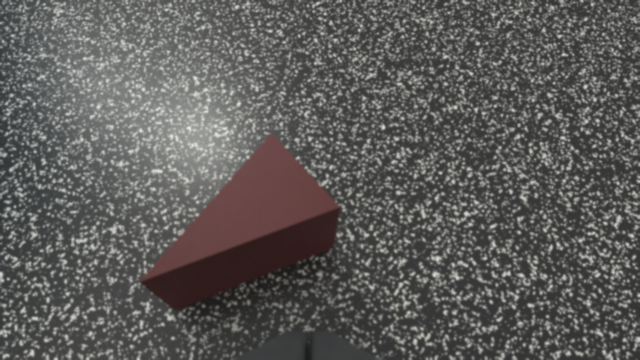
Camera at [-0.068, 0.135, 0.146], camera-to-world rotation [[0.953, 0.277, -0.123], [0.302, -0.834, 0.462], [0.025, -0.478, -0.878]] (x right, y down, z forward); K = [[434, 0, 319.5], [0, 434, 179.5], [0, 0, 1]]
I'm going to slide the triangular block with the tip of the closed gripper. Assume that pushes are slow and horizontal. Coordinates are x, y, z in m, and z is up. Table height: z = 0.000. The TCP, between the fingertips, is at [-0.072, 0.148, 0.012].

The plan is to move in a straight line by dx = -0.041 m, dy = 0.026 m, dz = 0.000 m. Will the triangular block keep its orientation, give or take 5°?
No
